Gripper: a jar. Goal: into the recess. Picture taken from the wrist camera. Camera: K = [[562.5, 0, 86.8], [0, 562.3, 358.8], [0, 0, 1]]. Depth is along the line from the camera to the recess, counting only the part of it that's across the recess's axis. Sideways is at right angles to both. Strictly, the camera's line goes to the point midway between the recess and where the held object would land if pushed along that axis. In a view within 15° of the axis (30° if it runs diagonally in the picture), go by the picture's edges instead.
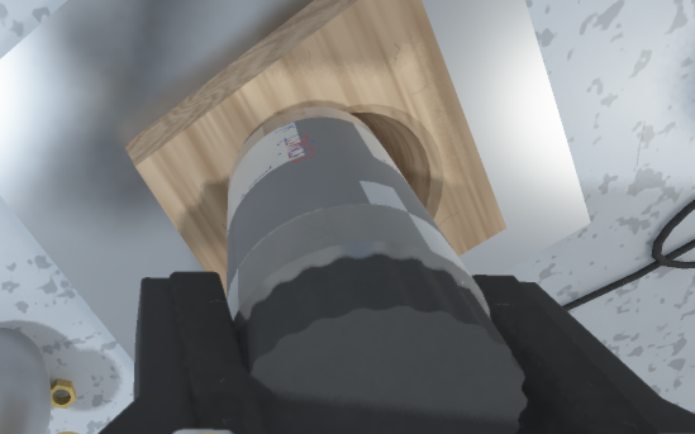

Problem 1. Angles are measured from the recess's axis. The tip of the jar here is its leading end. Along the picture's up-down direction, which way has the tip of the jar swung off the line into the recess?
Upward
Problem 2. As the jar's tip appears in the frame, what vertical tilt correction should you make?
Tip tilted down
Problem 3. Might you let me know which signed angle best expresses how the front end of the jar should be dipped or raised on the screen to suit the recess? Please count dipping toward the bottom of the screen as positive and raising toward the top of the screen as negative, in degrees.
+13.5°
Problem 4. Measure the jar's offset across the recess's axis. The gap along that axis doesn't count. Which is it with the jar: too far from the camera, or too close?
Too close to the camera, 17.4 mm.
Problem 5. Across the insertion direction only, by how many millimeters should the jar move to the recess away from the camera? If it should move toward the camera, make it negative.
+17.4 mm
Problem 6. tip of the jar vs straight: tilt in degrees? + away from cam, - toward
+7.4°
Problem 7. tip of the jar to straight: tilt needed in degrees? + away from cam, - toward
-7.4°
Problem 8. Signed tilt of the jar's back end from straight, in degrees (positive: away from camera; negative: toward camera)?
-7.4°
